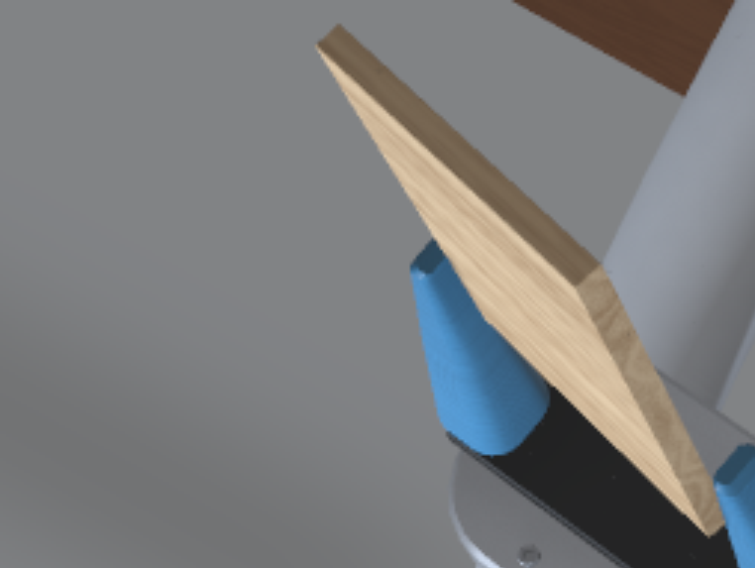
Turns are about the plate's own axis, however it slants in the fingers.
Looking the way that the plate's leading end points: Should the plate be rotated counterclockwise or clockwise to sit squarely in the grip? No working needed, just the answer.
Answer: Clockwise
